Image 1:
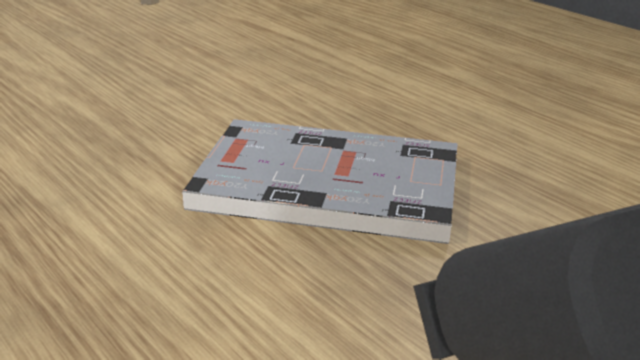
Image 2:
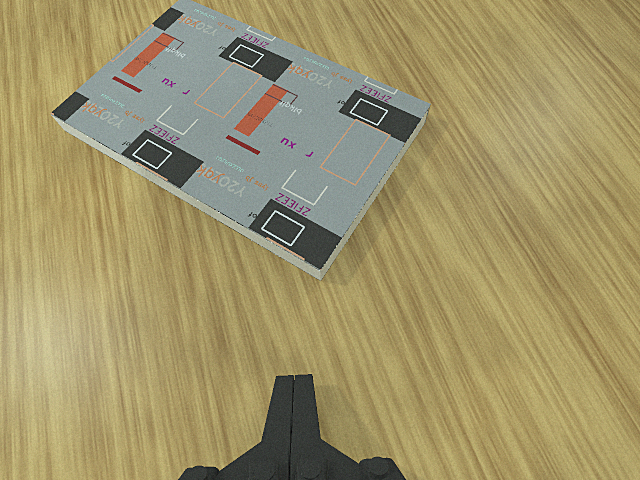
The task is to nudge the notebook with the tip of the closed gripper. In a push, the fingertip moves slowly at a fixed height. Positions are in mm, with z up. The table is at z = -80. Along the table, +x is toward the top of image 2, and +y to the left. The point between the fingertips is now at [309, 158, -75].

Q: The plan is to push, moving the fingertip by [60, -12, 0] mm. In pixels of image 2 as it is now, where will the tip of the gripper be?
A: [332, 213]

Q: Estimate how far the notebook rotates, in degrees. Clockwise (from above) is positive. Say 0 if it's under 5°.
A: -11

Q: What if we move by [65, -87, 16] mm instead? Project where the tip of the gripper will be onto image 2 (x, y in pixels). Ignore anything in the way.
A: [562, 171]
